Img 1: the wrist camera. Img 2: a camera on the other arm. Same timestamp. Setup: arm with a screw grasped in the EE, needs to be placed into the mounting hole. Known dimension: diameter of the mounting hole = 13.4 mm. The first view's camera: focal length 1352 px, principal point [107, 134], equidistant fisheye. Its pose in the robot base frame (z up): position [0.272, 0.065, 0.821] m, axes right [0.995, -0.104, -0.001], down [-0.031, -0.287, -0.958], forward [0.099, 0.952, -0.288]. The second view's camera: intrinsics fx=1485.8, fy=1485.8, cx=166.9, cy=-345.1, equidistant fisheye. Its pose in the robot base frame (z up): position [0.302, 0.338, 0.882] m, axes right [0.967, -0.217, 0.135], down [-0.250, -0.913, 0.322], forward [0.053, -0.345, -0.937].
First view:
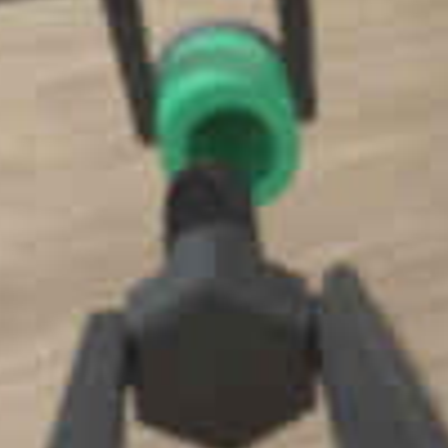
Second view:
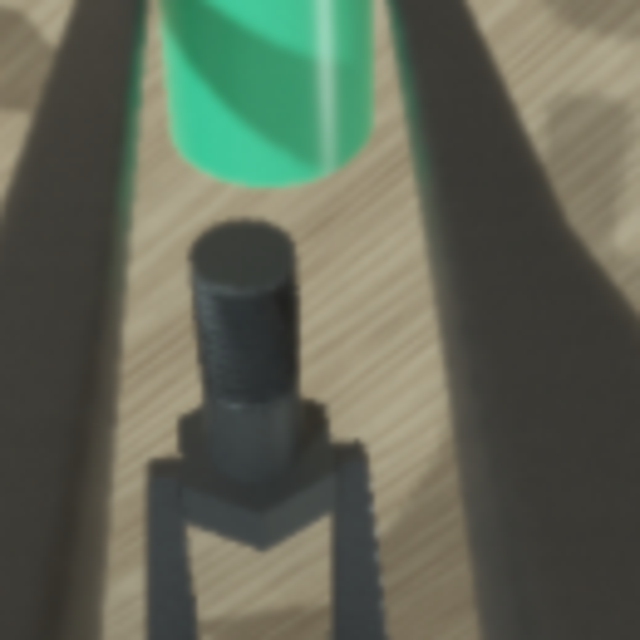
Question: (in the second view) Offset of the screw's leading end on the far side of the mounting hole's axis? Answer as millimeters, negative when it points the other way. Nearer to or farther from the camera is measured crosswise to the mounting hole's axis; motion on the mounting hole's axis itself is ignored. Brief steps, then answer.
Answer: The second view: leading end at [242, 252], mounting hole at [271, 117]
The first view: leading end at [208, 199], mounting hole at [230, 150]
Let g be the gap along the axis, d the offset away from the second view's camera, and s the offset to the right in the second view
s ≈ -3.7 mm
In the second view it looks 14.6 mm out along the axis: 0.76 g - 0.65 d - 0.01 s = 14.6
In the first view it looks 5.9 mm out along the axis: 0.36 g + 0.93 d = 5.9
Solving: g = 18.5 mm, d = -0.8 mm
Final answer: -0.8
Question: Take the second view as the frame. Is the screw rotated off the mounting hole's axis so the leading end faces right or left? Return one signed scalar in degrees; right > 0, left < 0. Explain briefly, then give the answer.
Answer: Leading end at [242, 252]
30 mm back along its center line: [253, 419]
If it were straight, that would be at [252, 419]
The difference has a component of 1.0 px right
At about 8.39 px/mm, that's 1.0 / 8.39 = 0.1 mm
Its rear end leans asin(0.1 / 30) = 0° that way
Final answer: 0
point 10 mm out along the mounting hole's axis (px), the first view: [233, 176]
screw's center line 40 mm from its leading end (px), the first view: [221, 351]
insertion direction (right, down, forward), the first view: [0.04, -0.34, 0.94]
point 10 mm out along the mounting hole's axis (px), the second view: [274, 189]
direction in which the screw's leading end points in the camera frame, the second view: [-0.08, -0.92, -0.39]
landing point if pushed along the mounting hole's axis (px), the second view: [234, 124]
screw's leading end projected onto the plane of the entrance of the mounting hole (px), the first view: [203, 148]
